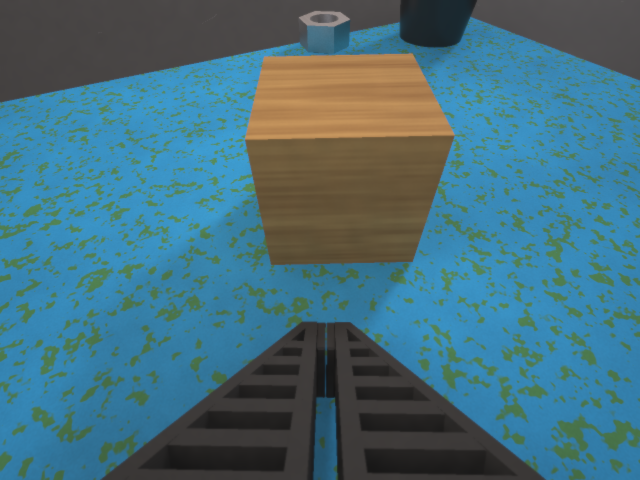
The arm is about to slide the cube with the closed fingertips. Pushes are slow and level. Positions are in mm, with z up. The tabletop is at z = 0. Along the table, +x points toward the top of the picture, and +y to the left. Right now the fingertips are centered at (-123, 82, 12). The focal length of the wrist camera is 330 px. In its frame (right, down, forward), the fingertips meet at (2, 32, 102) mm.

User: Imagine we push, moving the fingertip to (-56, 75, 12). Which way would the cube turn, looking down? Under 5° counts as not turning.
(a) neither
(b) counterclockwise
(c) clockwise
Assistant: a
